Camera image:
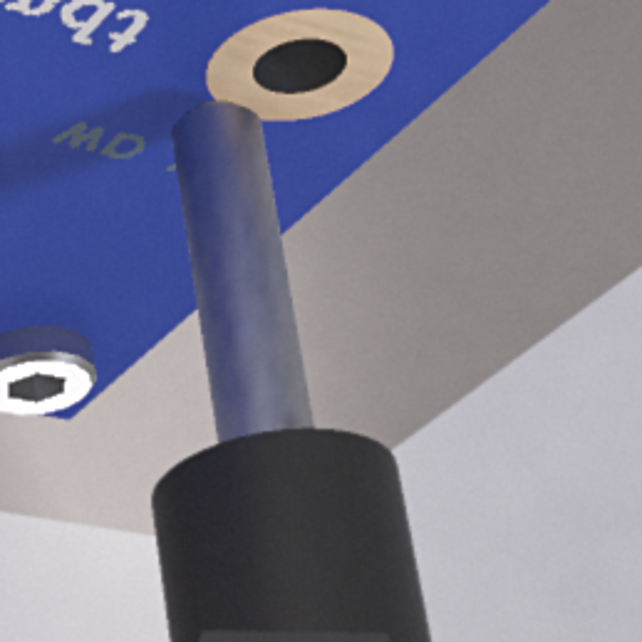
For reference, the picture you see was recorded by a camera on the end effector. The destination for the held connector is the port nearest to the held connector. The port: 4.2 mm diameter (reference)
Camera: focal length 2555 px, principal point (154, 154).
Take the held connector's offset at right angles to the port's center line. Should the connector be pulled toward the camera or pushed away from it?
pulled
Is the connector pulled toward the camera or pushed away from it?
pushed
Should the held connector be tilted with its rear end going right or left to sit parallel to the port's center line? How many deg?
0.1° right
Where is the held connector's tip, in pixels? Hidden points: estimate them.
(214, 118)
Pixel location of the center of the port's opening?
(299, 66)
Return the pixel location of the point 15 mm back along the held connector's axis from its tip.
(263, 420)
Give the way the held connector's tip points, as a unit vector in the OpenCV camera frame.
[-0.12, -0.83, 0.54]
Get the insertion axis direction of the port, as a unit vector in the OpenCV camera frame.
[-0.12, -0.83, 0.54]
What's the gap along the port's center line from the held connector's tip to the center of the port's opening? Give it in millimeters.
1.1 mm
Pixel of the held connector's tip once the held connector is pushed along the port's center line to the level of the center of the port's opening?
(210, 97)
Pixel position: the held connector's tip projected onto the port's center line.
(303, 87)
